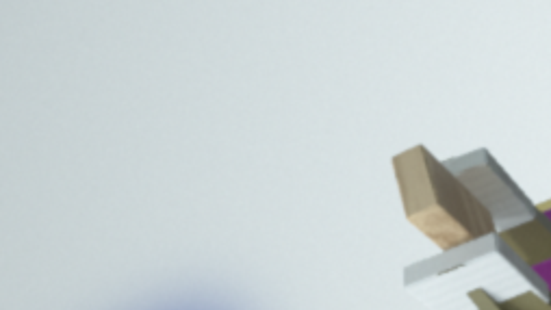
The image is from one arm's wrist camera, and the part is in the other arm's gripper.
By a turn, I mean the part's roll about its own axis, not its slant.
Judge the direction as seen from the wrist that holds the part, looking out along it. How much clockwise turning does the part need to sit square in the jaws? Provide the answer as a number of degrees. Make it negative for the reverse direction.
-8.4

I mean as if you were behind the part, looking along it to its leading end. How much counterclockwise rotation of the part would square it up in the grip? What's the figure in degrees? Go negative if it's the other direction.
8.4
